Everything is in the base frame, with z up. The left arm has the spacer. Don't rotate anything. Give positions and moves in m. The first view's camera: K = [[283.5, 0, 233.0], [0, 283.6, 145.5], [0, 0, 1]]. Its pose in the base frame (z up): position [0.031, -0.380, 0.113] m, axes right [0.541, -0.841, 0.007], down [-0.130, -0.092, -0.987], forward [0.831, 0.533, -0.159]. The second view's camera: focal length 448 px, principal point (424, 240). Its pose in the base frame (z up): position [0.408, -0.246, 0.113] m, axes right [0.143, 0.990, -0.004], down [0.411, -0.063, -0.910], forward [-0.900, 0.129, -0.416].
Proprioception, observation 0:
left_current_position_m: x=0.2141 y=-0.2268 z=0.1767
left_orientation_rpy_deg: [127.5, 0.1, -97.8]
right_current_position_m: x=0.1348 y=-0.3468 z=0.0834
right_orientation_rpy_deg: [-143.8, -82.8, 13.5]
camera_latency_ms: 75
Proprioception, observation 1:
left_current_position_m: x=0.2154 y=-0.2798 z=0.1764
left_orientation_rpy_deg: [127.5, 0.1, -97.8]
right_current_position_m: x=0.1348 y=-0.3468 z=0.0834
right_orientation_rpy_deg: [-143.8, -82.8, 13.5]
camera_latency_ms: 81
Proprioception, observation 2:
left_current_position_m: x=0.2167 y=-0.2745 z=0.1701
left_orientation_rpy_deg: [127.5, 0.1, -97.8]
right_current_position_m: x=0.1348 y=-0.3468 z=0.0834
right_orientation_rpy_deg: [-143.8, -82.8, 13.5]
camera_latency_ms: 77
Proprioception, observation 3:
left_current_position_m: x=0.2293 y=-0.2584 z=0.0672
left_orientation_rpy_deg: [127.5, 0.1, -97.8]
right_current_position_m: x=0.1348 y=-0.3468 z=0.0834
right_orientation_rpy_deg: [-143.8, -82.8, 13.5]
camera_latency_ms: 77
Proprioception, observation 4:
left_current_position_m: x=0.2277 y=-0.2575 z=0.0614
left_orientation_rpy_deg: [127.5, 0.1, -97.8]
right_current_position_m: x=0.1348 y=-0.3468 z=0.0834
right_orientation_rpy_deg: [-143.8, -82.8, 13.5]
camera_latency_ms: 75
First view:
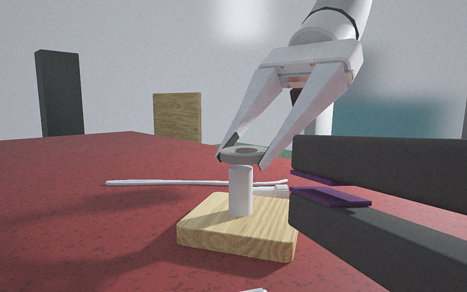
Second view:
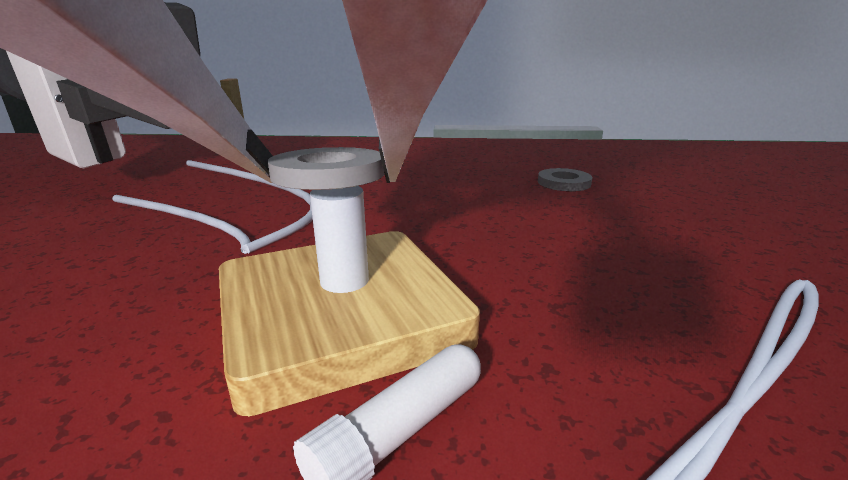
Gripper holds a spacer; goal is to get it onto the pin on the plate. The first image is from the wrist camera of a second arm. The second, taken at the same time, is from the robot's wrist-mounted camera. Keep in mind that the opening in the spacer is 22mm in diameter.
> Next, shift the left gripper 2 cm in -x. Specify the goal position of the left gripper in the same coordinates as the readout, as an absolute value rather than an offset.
x=0.2077 y=-0.2575 z=0.0614
